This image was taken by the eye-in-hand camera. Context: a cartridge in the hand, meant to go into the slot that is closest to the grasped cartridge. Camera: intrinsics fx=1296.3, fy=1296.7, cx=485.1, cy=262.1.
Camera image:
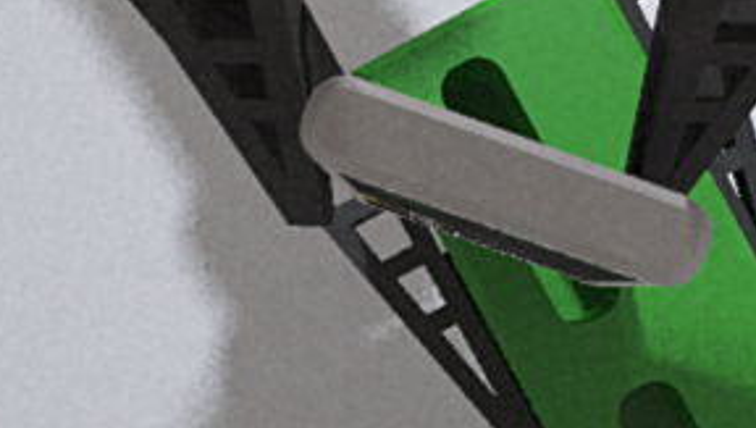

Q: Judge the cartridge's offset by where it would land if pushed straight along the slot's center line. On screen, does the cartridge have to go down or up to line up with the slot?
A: Up
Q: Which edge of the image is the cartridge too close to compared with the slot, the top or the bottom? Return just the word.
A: bottom
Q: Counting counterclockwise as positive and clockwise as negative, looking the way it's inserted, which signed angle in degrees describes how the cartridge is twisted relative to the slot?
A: 42°
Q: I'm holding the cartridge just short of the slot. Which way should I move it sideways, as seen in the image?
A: Right.
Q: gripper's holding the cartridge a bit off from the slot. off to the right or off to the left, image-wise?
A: to the left
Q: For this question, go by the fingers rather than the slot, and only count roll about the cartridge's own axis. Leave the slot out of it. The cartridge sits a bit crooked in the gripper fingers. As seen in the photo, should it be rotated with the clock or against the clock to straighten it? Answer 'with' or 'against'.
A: against
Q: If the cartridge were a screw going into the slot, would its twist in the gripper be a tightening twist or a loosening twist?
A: It would be a tightening twist of 20 degrees.
